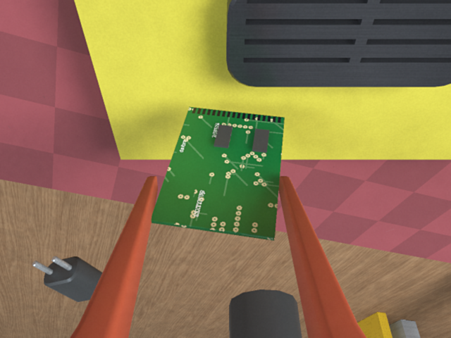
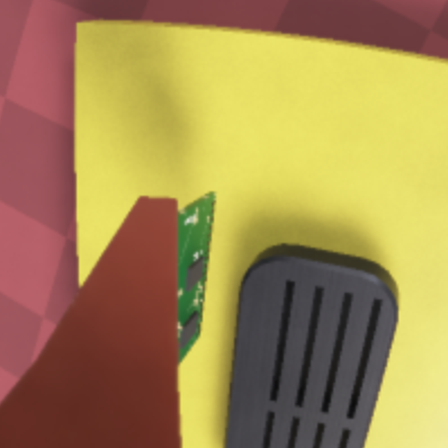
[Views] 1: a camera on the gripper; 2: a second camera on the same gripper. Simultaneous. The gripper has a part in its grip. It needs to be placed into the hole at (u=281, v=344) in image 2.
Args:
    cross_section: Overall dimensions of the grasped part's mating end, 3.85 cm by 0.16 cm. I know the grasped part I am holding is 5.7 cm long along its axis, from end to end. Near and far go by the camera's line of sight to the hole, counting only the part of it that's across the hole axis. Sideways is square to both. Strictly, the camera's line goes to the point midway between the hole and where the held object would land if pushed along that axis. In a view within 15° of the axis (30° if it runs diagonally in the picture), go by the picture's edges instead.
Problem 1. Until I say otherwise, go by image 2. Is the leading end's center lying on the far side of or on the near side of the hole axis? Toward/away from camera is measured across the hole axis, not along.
near side

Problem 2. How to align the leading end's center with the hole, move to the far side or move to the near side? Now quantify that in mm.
far side, 12.8 mm

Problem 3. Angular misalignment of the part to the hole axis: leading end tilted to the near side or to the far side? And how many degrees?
far side, 10°

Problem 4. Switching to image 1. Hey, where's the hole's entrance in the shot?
(296, 60)

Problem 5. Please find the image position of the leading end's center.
(236, 113)

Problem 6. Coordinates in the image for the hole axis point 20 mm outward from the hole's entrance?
(304, 95)

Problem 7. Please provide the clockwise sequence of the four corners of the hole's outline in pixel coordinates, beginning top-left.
(243, 57), (350, 57), (349, 62), (243, 62)

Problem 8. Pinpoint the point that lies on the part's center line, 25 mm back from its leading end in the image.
(227, 157)

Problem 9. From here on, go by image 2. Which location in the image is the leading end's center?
(205, 265)

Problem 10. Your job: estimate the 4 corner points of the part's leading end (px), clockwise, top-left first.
(210, 191), (217, 192), (200, 335), (194, 334)

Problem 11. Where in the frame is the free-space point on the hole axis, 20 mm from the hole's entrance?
(264, 386)

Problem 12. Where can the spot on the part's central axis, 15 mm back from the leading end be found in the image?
(189, 282)

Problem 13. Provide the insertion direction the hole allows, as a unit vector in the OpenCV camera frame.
[0.29, -0.46, 0.84]

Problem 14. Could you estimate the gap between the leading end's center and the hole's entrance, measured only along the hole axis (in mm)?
5.1 mm

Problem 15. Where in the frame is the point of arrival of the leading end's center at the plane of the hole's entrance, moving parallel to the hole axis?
(211, 257)

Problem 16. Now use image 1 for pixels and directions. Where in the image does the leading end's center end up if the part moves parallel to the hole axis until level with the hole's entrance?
(236, 104)

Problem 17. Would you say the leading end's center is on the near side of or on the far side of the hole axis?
far side
